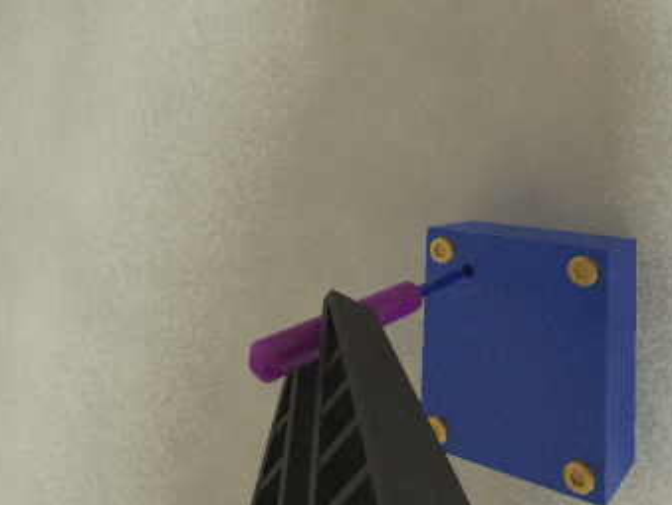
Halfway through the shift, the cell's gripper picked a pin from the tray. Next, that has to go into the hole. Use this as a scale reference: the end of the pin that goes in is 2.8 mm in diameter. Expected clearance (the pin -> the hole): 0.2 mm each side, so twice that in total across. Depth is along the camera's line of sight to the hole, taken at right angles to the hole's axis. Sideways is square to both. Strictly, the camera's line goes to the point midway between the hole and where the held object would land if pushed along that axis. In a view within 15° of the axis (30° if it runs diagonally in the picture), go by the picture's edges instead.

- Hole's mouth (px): (466, 271)
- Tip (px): (463, 272)
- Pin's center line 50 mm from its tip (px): (354, 321)
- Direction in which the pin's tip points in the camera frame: [0.59, 0.02, 0.80]
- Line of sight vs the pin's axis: 28°
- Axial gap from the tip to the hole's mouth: 2 mm
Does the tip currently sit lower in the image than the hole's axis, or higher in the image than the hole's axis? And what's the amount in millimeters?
0 mm
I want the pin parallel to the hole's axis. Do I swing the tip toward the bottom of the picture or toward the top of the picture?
Down
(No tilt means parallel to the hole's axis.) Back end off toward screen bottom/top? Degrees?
Toward screen bottom, 4°
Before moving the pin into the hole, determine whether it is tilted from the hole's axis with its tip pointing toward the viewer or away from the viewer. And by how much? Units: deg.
Toward, 2°
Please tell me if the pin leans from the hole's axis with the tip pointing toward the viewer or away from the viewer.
Toward
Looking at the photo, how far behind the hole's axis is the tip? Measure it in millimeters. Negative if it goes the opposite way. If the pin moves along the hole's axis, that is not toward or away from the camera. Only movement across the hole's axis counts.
0
